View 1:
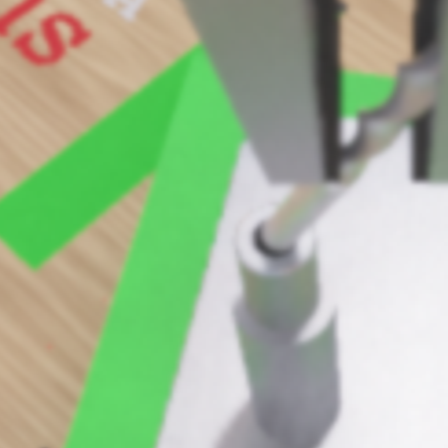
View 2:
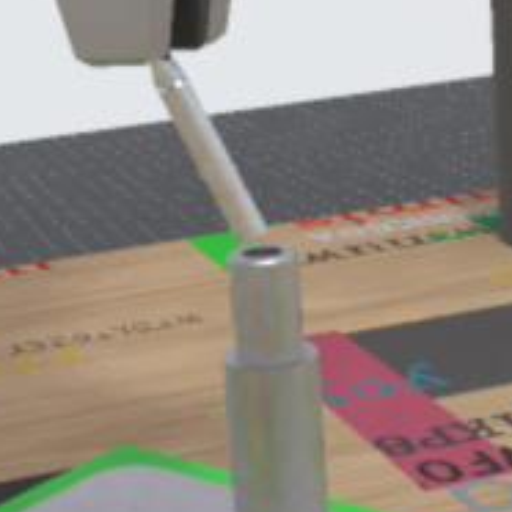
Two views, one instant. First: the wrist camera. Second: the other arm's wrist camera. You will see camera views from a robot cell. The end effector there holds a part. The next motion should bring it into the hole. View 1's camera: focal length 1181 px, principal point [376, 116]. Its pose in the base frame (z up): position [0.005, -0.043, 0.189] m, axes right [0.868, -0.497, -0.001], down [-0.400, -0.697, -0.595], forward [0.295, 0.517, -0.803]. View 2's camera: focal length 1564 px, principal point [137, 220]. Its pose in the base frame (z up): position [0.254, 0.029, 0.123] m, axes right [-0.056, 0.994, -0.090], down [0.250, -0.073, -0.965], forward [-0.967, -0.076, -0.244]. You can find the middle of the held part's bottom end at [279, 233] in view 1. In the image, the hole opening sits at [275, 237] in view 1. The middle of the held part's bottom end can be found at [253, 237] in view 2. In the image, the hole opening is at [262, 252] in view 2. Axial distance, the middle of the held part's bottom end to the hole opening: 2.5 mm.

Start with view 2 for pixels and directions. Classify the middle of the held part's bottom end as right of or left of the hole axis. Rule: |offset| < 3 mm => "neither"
neither

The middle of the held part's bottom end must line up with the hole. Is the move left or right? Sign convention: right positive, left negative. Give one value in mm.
1.1

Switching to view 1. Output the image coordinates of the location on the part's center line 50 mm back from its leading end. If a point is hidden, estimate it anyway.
[413, 86]

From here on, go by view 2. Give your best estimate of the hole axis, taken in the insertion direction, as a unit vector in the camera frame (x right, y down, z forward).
[0.09, 0.97, 0.24]

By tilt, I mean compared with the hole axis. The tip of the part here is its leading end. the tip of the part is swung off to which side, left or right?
right

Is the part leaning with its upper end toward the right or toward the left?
Its upper end is leaning toward the left.

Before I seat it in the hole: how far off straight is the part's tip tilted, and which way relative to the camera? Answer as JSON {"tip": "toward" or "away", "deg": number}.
{"tip": "away", "deg": 8.3}

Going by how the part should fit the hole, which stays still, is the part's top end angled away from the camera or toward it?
The top end is angled 8.3 degrees toward the camera.

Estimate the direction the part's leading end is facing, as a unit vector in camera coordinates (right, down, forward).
[0.46, 0.83, 0.33]

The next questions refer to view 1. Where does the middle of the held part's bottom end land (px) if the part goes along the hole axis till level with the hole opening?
[281, 243]

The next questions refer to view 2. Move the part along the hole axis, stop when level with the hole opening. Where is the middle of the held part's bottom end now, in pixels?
[254, 253]

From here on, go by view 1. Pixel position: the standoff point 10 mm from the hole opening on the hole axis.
[269, 194]

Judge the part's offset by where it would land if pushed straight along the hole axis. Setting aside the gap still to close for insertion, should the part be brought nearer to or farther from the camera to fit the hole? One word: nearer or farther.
farther

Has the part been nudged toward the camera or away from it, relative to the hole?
Toward it

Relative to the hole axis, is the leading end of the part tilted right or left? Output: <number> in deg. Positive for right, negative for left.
-14.8

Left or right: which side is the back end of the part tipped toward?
Right
